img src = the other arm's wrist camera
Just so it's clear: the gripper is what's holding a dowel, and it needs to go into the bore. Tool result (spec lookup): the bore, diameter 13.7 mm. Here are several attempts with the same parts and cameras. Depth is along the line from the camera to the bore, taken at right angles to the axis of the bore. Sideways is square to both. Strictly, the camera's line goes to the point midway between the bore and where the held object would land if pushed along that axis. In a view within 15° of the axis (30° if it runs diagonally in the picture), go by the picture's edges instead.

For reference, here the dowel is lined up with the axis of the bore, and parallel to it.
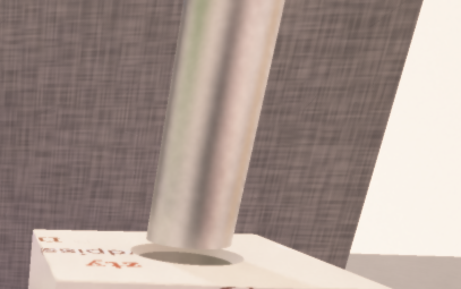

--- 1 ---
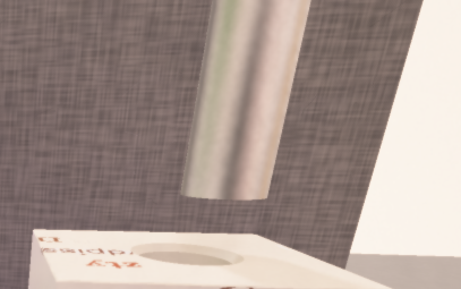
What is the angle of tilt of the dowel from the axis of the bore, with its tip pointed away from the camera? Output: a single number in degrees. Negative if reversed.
-1

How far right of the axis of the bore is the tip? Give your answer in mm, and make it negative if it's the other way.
3.6

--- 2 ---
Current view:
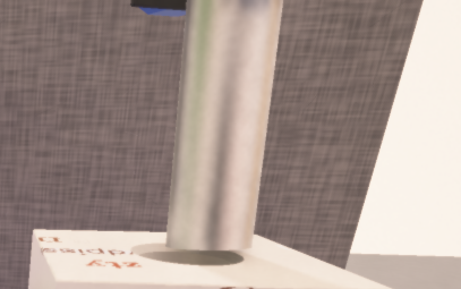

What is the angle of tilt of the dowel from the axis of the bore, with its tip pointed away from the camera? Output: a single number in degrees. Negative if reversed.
-6

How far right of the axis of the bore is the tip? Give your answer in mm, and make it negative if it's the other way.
2.9

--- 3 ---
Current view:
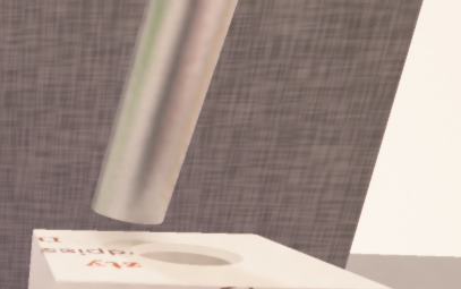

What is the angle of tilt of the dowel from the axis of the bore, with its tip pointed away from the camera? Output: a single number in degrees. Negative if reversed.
3

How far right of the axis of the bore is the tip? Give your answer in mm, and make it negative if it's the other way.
-9.8

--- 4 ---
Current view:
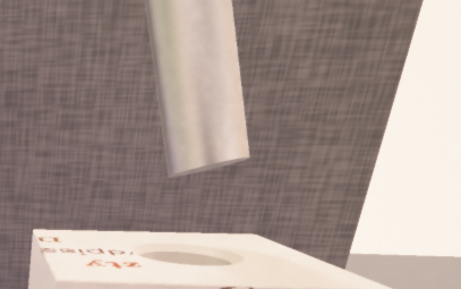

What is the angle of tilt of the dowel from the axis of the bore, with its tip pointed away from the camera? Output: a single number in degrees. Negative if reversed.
-7

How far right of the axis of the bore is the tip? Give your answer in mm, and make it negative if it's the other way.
0.9

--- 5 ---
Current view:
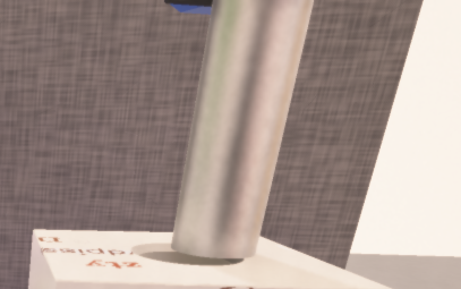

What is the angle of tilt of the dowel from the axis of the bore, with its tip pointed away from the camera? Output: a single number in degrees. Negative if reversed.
0

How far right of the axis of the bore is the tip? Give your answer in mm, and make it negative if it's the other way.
3.6

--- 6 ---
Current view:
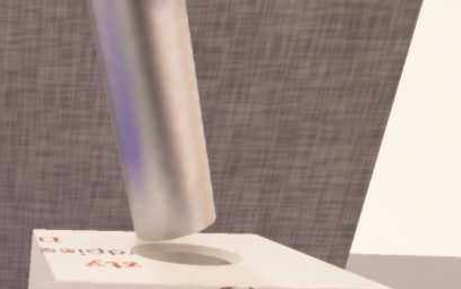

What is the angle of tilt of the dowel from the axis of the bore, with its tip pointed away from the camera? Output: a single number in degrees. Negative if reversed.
13

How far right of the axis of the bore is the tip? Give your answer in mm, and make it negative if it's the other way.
-2.3
